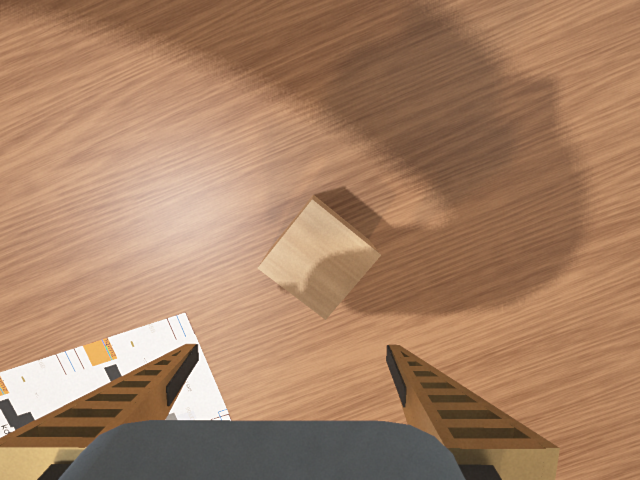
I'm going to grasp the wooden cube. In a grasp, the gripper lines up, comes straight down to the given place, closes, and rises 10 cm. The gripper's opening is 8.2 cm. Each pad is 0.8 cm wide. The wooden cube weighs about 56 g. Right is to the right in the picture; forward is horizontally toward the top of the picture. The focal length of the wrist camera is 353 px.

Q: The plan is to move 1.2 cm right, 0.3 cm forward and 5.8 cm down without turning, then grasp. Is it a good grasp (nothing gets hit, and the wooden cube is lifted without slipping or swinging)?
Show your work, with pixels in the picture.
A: Open fingertips: (250, 299) and (386, 300)
Their height above the table: 2.1 cm
Way in: clear.
The fingers overlap it by 2.5 cm from their tips.
They meet a corner or a slope.
That's too steep for friction to hold.
Answer: No

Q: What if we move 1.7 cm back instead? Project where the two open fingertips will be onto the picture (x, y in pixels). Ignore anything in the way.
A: (201, 388) and (384, 388)

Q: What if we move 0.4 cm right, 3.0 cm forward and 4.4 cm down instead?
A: (229, 260) and (380, 261)

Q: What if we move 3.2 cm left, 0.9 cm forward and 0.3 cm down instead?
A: (126, 329) and (312, 330)

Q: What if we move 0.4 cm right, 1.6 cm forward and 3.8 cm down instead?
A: (227, 289) and (380, 290)

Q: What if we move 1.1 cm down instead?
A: (206, 340) and (382, 341)

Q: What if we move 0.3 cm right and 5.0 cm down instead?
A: (232, 309) and (374, 310)
